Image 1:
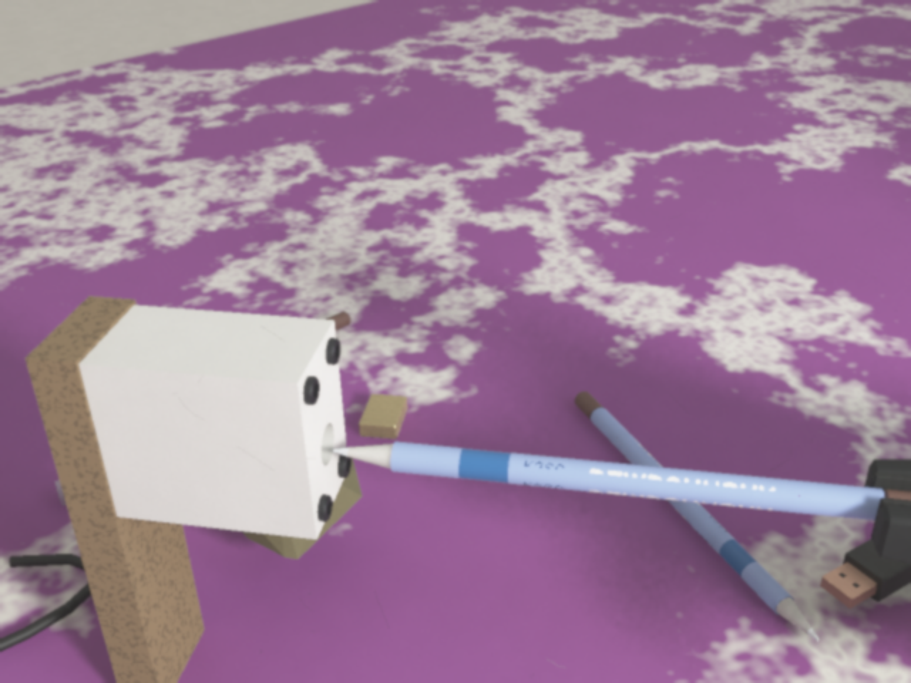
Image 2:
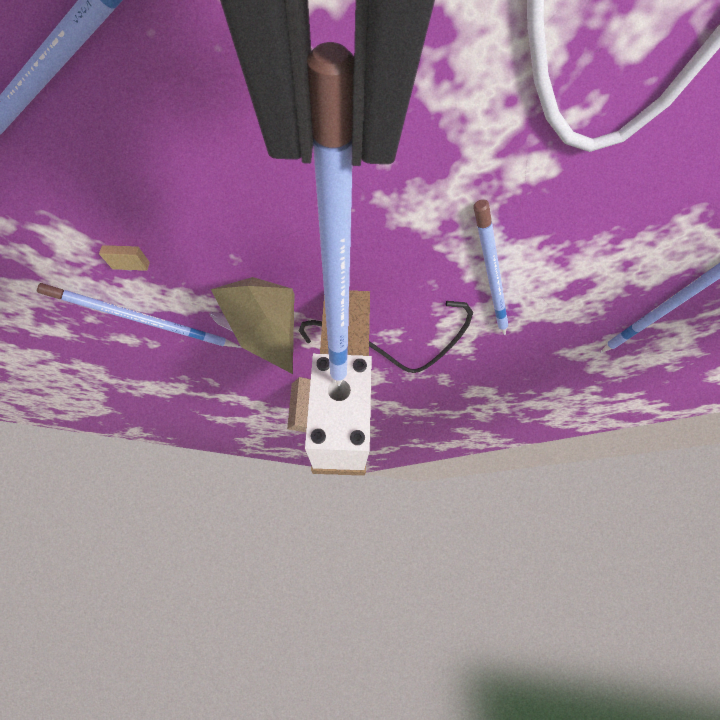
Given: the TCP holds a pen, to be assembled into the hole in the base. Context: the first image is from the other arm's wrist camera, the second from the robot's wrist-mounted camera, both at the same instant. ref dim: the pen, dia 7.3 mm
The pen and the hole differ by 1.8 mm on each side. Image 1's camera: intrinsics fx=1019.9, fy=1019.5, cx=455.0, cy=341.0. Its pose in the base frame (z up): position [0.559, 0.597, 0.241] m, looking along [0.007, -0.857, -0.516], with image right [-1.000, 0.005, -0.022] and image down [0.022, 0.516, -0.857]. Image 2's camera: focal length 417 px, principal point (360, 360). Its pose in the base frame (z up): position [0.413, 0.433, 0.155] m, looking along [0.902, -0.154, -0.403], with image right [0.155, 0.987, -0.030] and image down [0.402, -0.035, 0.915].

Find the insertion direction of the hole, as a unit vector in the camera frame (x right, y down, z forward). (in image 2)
[-0.04, 0.40, 0.91]
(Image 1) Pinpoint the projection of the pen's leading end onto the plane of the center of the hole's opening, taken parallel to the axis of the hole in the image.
(328, 450)
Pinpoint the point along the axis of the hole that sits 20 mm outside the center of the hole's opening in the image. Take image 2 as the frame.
(338, 374)
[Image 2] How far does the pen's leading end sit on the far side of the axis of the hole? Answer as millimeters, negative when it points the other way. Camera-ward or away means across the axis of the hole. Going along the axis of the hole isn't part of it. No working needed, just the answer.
2.0
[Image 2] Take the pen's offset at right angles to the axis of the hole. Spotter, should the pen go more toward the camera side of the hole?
Yes
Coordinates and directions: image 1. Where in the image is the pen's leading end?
(333, 450)
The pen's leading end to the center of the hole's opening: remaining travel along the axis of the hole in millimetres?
1.3 mm
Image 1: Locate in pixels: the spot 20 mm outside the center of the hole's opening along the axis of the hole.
(406, 451)
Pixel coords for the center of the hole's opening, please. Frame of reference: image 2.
(339, 390)
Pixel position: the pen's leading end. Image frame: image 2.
(338, 385)
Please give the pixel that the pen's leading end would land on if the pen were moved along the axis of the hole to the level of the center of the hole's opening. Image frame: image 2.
(338, 386)
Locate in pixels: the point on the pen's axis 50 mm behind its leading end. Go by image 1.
(533, 470)
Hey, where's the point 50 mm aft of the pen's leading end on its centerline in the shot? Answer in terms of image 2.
(337, 336)
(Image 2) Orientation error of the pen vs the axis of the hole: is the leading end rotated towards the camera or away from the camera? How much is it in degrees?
0 deg
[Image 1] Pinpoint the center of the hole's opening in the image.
(327, 444)
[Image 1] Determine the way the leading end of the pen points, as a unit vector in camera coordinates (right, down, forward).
[-0.98, -0.08, 0.17]
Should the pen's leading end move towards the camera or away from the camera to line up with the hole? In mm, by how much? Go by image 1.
Towards, 1.4 mm
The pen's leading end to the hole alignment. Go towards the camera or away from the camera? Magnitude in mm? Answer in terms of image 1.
Towards, 1.4 mm
